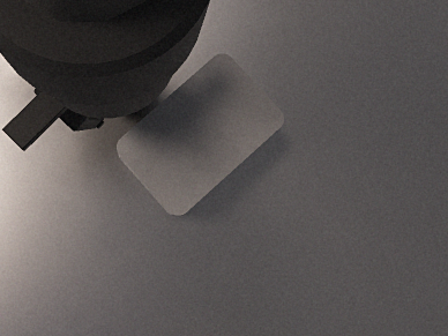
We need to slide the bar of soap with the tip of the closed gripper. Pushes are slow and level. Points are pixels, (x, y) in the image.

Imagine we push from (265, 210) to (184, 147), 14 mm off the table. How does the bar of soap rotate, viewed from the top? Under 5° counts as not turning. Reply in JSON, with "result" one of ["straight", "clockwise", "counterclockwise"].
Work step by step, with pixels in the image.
In the image, it goes mostly left.
The center of mass is at (198, 135).
The push's line passes below the center of mass.
Pushing left, below the center of mass, turns it clockwise.
Answer: {"result": "clockwise"}
